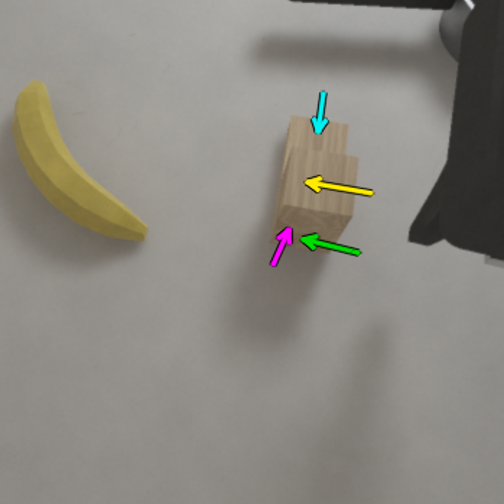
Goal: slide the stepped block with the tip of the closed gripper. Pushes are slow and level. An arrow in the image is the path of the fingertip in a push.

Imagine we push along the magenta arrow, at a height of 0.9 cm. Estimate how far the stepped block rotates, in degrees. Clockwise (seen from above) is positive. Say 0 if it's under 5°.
0
